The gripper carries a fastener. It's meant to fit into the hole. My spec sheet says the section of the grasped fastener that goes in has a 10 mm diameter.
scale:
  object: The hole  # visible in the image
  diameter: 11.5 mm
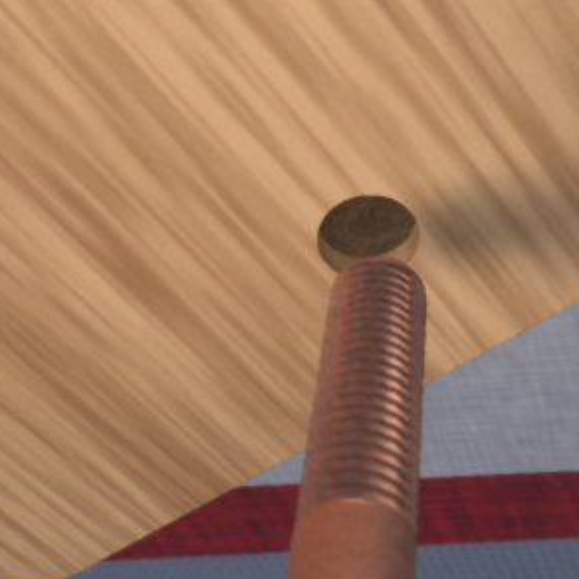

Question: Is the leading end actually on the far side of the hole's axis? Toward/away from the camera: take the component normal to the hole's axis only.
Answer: No

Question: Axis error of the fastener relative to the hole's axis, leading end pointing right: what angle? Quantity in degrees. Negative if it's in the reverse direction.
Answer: 6.6

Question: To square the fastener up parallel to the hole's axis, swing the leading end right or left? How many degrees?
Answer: Left, 6.6°

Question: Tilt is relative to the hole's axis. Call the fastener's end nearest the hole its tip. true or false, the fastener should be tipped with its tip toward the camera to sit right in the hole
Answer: true

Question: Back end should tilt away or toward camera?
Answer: away

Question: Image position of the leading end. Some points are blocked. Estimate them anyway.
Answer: [378, 294]

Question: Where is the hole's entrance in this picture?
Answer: [368, 238]

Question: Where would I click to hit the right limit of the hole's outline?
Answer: [419, 232]

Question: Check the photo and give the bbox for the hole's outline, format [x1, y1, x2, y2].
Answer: [316, 194, 419, 280]

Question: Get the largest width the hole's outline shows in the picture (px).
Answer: 103 px

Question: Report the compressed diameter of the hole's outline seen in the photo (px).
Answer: 84 px

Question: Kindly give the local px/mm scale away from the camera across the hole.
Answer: 7.4

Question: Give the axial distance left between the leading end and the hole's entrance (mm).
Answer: 12.8 mm

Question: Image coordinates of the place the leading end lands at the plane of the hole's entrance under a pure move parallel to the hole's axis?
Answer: [371, 224]
